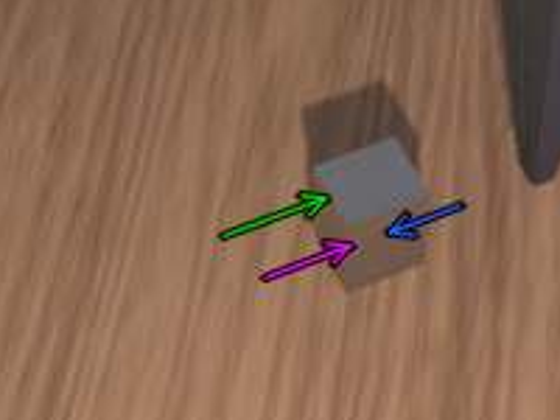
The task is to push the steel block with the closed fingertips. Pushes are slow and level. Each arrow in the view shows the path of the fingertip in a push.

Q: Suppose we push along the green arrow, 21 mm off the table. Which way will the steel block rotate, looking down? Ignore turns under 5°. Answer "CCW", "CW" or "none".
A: CW
